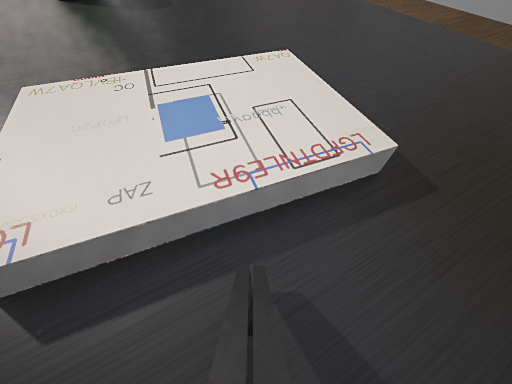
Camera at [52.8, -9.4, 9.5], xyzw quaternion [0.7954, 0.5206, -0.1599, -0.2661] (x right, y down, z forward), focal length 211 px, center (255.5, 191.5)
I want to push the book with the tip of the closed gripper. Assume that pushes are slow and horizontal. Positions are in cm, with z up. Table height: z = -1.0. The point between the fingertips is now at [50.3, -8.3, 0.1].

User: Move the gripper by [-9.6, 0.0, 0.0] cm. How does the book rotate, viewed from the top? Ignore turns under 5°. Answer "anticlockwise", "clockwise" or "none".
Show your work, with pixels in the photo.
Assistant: The push goes from [251, 268] to [195, 136].
In the photo, it goes mostly up.
The center of mass is at [194, 128].
The push's line passes through the center of mass.
Pushing up, through the center of mass, slides it with almost no turn.
Answer: none
